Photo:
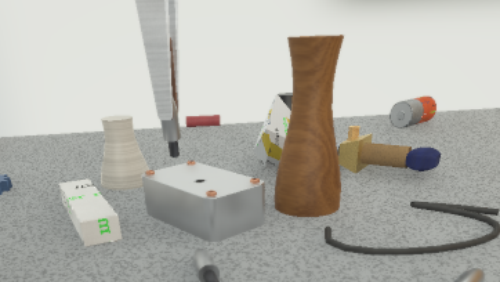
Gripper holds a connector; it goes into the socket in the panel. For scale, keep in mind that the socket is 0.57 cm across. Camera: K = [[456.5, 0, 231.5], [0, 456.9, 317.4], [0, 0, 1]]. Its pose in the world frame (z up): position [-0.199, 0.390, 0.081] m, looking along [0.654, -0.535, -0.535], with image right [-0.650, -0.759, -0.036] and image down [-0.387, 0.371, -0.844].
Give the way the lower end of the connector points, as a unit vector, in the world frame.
[0.19, -0.18, -0.97]
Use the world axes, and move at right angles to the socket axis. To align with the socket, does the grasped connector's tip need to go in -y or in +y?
-y
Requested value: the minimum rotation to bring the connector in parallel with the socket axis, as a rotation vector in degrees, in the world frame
[10, 11, 0]
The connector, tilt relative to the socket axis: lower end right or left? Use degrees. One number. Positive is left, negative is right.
-2
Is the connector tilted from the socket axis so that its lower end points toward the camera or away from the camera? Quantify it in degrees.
Can't tell exactly from this view: somewhere between 1 degree away and 33 degrees away. A closer look or another angle would help.
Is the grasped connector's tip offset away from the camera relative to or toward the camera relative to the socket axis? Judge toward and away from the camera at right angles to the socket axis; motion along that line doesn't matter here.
Away
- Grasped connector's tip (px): (174, 156)
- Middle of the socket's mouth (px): (200, 181)
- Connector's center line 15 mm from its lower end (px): (171, 130)
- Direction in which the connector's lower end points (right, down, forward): [0.04, 0.68, 0.74]
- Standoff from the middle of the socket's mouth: 11.3 mm
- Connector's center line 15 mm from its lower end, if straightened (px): (172, 128)
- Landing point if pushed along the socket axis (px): (176, 176)
